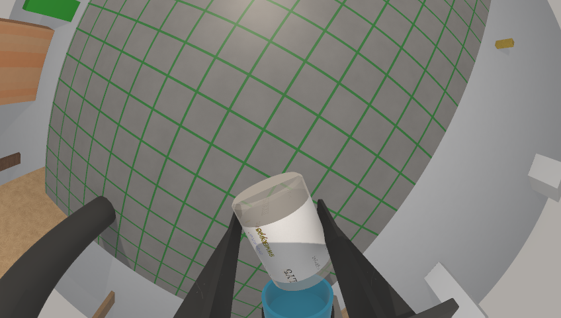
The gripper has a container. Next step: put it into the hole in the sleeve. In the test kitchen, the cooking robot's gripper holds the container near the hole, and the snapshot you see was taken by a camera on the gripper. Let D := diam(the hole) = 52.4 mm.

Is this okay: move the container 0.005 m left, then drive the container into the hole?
Not yet. Swing the container's back end 19° right, pivoting on its leading end. Then make that move, and slide it straight in.

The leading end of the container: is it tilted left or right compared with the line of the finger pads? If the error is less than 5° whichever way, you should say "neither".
right

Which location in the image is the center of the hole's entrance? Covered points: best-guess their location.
(297, 293)

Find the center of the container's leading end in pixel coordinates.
(303, 268)

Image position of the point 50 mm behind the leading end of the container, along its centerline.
(277, 213)

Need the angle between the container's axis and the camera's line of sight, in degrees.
52°

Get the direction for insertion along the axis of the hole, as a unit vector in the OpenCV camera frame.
[0.06, 0.98, 0.20]

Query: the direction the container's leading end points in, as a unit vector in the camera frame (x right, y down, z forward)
[0.39, 0.91, 0.15]

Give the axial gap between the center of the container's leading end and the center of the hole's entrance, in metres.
0.028 m

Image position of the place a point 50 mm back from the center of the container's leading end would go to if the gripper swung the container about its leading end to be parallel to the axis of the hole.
(302, 208)

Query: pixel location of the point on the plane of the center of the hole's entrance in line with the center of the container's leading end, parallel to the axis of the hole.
(303, 293)
